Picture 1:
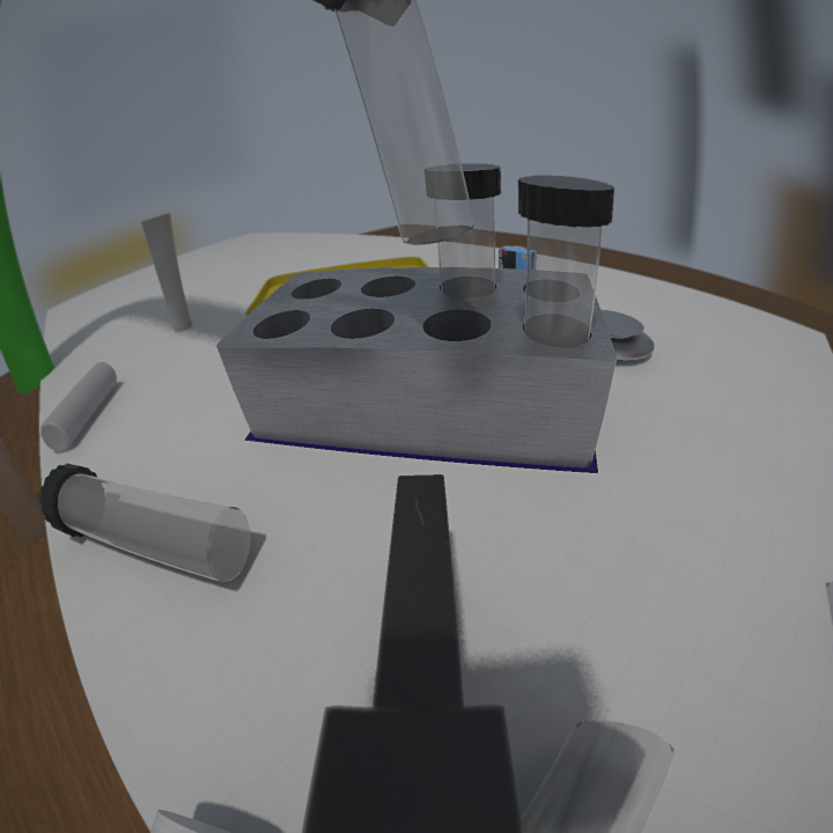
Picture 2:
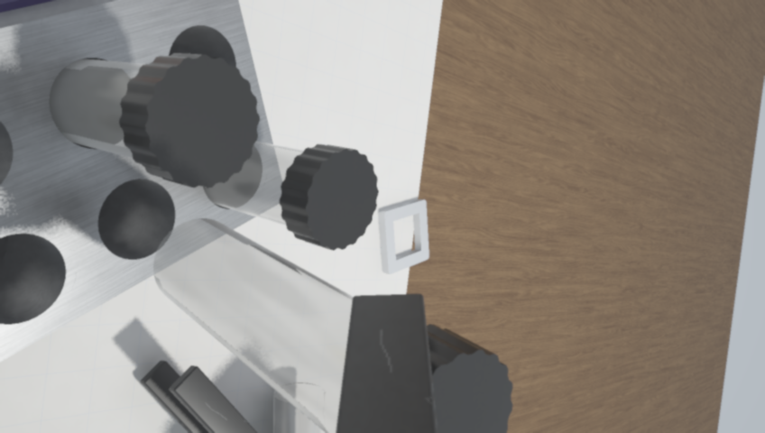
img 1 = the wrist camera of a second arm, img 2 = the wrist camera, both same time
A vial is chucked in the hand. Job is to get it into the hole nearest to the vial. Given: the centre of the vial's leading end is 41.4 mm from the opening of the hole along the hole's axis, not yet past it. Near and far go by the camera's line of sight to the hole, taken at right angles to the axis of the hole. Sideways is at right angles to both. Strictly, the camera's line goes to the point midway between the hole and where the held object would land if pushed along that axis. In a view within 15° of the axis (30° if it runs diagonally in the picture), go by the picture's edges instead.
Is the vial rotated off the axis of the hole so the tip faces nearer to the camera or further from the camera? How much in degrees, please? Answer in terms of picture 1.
nearer, 2°
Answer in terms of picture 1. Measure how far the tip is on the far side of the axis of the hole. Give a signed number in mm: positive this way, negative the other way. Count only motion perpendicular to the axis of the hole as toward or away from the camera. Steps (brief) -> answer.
Picture 1: tip at [438, 234], hole at [456, 324]
Picture 2: tip at [196, 260], hole at [138, 219]
Let g be the gap along the axis, d the offset away from picture 1's camera, and s the offset to the right in picture 1
s ≈ -5.1 mm
In picture 1 it looks 35.5 mm out along the axis: 0.89 g + 0.46 d + 0.01 s = 35.5
In picture 2 it looks 20.8 mm out along the axis: 0.52 g - 0.7 d + 0.49 s = 20.8
Solving: g = 41.3 mm, d = -2.6 mm
Answer: -2.6
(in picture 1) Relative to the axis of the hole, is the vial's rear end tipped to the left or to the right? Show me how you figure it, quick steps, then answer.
Tip at [438, 234]
50 mm back along its center line: [406, 110]
If it were straight, that would be at [428, 106]
The difference has a component of 22.2 px to the left
At about 2.85 px/mm, that's 22.2 / 2.85 = 7.8 mm
Its rear end leans asin(7.8 / 50) = 9° that way, so its tip points to the right
Answer: left
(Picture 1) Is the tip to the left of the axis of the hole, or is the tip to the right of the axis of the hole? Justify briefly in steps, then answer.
Tip at [438, 234], hole at [456, 324]
Gap along the axis ≈ 41.4 mm
Pushed straight in, it lands at [445, 327]
Its miss has a component of 11.8 px to the left
Scale that way ≈ 2.32 px/mm
Offset = 11.8 / 2.32 = 5.1 mm
Answer: left
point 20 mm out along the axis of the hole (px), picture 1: [454, 281]
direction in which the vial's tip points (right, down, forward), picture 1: [0.24, 0.78, 0.58]
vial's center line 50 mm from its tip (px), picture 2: [278, 317]
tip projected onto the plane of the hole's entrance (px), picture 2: [130, 233]
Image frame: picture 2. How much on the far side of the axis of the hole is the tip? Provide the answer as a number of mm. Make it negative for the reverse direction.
-0.7
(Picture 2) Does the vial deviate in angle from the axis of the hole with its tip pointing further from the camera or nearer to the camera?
further
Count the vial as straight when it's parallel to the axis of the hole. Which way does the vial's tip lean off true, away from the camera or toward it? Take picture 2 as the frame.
Away
